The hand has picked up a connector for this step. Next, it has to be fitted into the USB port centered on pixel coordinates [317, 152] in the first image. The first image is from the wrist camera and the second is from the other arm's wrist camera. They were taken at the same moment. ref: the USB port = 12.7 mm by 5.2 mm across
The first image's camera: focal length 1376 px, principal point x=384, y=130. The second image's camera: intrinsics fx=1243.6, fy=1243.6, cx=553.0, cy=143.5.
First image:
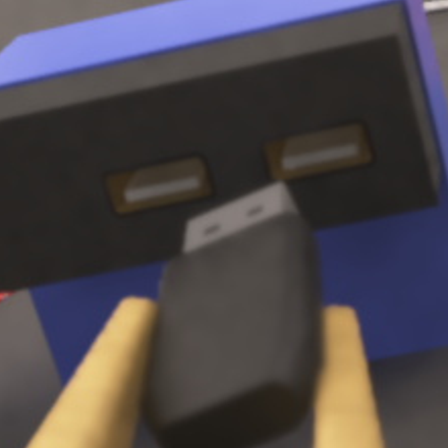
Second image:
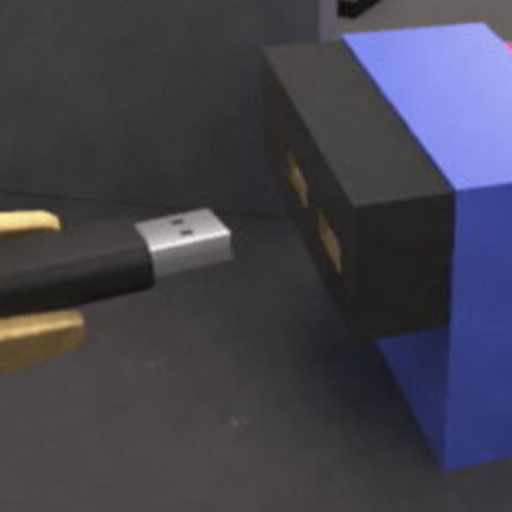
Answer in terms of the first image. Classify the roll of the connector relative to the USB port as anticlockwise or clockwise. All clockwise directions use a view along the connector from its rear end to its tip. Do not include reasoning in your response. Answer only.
Anticlockwise
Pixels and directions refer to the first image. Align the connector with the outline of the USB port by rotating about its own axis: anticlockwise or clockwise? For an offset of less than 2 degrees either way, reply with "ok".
Clockwise
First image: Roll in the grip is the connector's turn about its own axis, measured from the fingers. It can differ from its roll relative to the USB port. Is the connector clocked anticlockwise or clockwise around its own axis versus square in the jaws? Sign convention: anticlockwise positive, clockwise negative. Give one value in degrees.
26
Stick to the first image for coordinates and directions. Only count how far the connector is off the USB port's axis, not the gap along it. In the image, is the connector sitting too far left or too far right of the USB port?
Left
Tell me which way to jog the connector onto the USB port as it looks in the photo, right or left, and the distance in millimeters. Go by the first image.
Right, 6.3 millimeters
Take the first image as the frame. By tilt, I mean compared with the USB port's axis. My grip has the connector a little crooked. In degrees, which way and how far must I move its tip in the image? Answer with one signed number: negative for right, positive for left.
-6°
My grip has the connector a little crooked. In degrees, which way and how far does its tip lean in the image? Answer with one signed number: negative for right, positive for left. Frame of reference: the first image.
6°
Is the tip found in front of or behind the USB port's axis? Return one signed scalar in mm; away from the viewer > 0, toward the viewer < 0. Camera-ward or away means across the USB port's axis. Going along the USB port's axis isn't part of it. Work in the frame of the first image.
4.4
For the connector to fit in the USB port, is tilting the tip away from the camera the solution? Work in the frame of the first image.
No
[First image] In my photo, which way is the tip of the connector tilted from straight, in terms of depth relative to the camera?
Away from the camera
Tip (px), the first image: x=243, y=217
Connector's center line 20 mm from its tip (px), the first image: x=238, y=295
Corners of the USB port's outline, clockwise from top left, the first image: x=262, y=143, x=362, y=122, x=372, y=161, x=273, y=181
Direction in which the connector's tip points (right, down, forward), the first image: [-0.07, -0.34, 0.94]
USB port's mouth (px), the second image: x=329, y=239
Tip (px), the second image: x=221, y=232
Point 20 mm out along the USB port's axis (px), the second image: x=194, y=259
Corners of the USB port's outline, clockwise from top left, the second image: x=319, y=204, x=340, y=245, x=340, y=275, x=319, y=234
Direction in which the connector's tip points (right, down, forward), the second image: [0.86, -0.19, 0.47]
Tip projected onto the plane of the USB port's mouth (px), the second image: x=317, y=219
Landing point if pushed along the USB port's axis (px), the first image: x=259, y=169
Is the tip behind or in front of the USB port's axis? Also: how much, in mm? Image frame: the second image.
6.9 mm behind
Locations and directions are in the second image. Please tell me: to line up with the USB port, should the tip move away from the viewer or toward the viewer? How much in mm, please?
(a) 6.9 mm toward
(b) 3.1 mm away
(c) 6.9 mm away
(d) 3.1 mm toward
a
